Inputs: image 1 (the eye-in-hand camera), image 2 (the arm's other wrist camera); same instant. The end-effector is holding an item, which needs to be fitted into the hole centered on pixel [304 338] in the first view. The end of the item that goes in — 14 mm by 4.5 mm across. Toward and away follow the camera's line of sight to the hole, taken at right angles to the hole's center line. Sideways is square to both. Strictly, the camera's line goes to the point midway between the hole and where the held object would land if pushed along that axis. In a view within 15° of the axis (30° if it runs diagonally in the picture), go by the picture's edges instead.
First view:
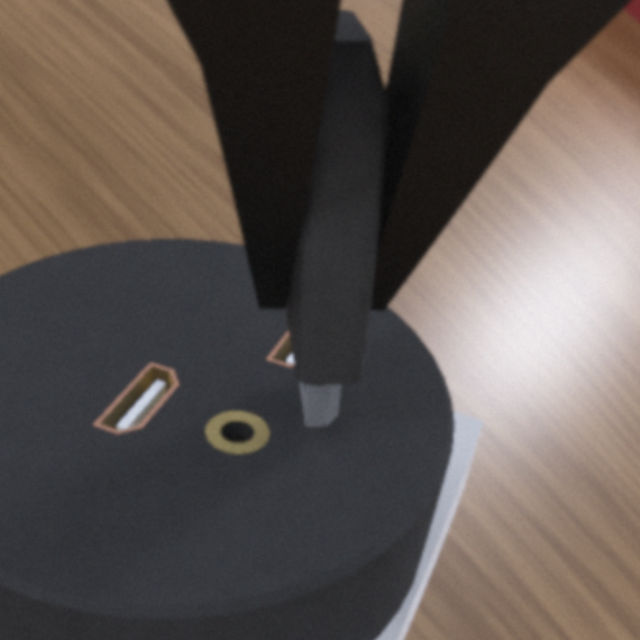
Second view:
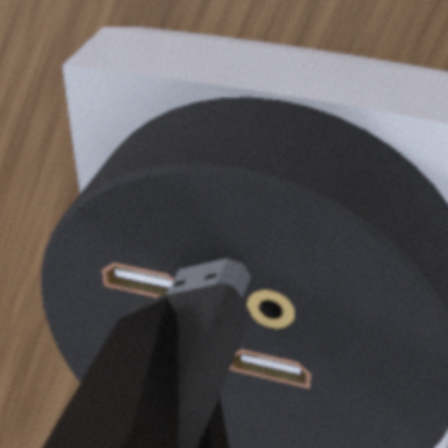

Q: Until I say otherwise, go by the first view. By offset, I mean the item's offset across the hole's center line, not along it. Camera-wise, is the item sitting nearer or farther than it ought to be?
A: nearer

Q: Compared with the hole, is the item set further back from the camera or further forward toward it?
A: Further forward

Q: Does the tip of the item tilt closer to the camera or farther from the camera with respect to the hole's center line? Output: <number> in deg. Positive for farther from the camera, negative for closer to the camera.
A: +1

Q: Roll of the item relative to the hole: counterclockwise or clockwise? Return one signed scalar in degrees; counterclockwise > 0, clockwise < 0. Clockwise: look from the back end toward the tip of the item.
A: +28

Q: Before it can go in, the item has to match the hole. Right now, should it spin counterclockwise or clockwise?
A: clockwise
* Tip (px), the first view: x=316, y=393
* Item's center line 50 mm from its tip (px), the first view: x=338, y=28
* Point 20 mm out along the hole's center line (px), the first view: x=316, y=221
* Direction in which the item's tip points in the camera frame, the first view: [0.04, 0.76, 0.65]
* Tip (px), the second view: x=209, y=273
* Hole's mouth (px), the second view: x=141, y=281
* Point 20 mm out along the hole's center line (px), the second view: x=95, y=358
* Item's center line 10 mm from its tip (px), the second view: x=190, y=313
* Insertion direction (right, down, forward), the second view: [0.32, -0.67, 0.68]
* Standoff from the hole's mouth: 1.9 mm
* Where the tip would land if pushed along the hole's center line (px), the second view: x=213, y=266
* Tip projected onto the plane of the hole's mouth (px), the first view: x=315, y=404
